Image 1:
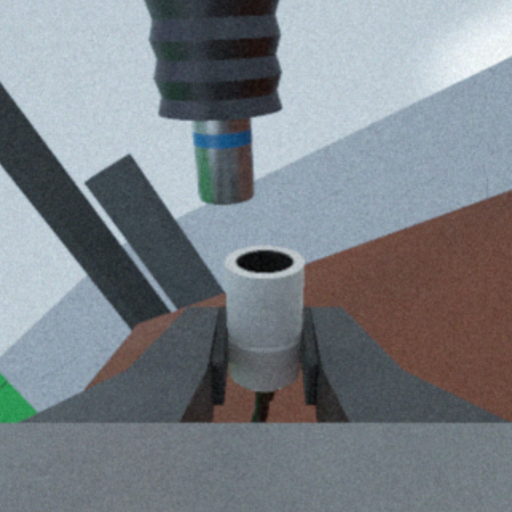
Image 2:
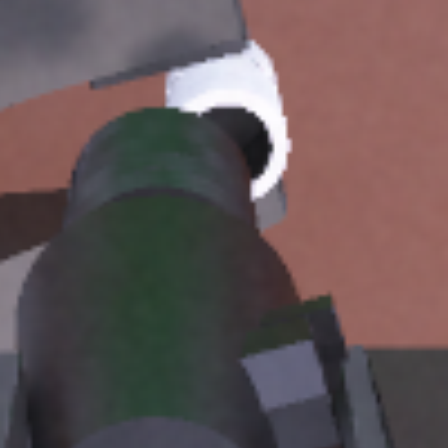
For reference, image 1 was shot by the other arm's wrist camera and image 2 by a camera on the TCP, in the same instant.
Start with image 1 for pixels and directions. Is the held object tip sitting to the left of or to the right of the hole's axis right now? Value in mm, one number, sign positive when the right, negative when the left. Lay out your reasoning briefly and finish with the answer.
Tip at (226, 196), hole at (264, 261)
Gap along the axis ≈ 13.5 mm
Pushed straight in, it lands at (229, 276)
Its miss has a component of 35.4 px to the left
Scale that way ≈ 5.9 px/mm
Offset = 35.4 / 5.9 = 6.0 mm
Final answer: -6.0
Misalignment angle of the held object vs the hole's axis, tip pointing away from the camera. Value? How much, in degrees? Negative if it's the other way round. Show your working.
If it were straight, the held object would be seen about 72° from end-on
It's seen about 73° from end-on
Its rear end leans 73 - 72 = 1° further from the camera, so its tip points nearer to the camera
Final answer: -1
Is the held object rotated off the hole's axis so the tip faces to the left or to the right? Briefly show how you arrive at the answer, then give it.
Tip at (226, 196)
20 mm back along its center line: (216, 52)
If it were straight, that would be at (221, 52)
The difference has a component of 5.3 px to the left
At about 7.43 px/mm, that's 5.3 / 7.43 = 0.7 mm
Its rear end leans asin(0.7 / 20) = 2° that way, so its tip points to the right
Final answer: Right
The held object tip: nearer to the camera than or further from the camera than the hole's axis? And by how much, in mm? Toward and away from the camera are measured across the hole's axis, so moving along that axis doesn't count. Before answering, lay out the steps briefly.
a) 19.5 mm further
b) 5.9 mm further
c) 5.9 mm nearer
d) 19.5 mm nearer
Image 1: tip at (226, 196), hole at (264, 261)
Image 2: tip at (161, 155), hole at (227, 148)
Let g be the gap along the axis, d the offset away from image 1's camera, and s the offset to the right in image 1
s ≈ -6.0 mm
In image 1 it looks 9.8 mm out along the axis: 0.91 g + 0.41 d + 0.01 s = 9.8
In image 2 it looks -6.8 mm across the axis (right is positive): 0.98 d + 0.17 s = -6.8
Solving: g = 13.5 mm, d = -5.9 mm
Final answer: c
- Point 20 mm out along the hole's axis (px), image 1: (264, 144)
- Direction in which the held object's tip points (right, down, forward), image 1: [0.04, 0.88, 0.48]
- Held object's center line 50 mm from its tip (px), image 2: (158, 362)
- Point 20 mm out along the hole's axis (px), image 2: (233, 215)
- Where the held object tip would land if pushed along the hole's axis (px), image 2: (161, 113)
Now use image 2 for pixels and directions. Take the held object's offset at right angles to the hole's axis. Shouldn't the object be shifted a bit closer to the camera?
No
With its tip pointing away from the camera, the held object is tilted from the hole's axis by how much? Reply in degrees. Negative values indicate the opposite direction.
+2
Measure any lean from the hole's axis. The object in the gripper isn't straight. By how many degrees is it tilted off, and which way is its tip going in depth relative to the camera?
2°, tip away from the camera
